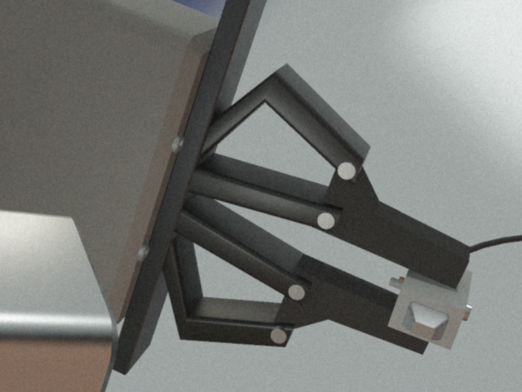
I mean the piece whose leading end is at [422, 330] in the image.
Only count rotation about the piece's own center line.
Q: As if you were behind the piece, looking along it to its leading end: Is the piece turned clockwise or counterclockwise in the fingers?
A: clockwise
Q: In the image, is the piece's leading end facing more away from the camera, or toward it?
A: toward
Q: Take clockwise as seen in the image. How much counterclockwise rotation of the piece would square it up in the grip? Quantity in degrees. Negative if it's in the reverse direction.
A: -5
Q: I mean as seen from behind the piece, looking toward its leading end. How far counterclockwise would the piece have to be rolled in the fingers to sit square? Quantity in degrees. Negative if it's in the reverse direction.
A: 5
